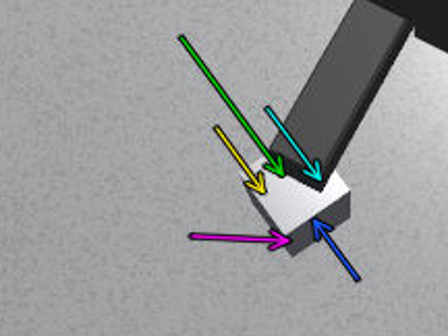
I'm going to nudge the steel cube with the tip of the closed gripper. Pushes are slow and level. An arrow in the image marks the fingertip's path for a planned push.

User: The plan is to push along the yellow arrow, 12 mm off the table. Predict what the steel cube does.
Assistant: It slides, and turns counterclockwise by about 25° (seen from above).
